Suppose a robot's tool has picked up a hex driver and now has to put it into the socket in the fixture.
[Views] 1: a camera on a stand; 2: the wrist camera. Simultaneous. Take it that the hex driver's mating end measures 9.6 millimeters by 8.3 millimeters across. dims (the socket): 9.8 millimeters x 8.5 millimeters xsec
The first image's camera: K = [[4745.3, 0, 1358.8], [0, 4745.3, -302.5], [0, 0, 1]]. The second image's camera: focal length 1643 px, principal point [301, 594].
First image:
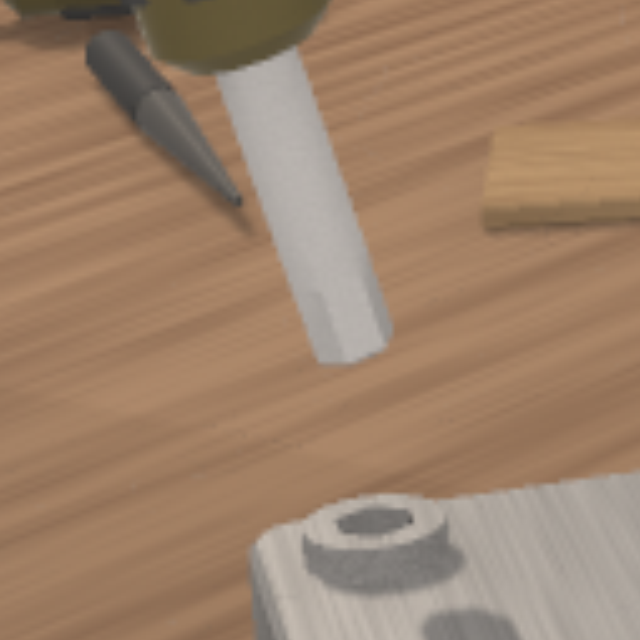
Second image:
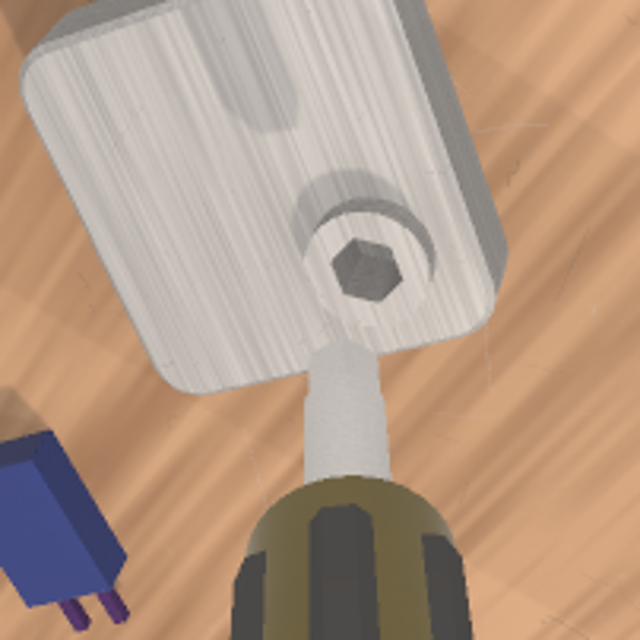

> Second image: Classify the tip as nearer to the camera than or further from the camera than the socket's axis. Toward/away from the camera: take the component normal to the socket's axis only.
further
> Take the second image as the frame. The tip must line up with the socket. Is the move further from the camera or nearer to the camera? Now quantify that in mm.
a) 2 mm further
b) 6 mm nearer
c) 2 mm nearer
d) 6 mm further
c
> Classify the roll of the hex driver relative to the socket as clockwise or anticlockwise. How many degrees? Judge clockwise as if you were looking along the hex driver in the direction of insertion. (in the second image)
clockwise, 22°
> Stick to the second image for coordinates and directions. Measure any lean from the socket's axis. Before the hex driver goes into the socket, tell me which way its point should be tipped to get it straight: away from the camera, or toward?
Toward
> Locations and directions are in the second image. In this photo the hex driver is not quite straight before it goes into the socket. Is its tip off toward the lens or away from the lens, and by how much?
Away from the lens, 8°
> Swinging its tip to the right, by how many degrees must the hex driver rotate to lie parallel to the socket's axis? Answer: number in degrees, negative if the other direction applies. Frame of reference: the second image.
11
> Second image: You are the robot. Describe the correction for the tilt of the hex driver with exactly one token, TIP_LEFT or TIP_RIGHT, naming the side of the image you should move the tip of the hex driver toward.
TIP_RIGHT
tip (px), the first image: [358, 351]
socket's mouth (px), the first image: [374, 521]
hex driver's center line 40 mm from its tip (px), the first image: [247, 38]
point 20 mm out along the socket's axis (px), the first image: [362, 359]
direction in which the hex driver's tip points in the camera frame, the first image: [0.26, 0.93, 0.27]
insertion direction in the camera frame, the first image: [0.02, 0.98, 0.22]
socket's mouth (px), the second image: [366, 271]
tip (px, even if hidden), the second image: [342, 369]
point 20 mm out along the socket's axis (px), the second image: [333, 350]
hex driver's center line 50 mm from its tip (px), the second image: [352, 613]
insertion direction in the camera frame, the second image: [0.23, -0.63, 0.74]
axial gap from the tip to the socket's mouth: 20 mm
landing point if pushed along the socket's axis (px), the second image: [375, 289]
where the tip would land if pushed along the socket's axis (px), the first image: [369, 513]
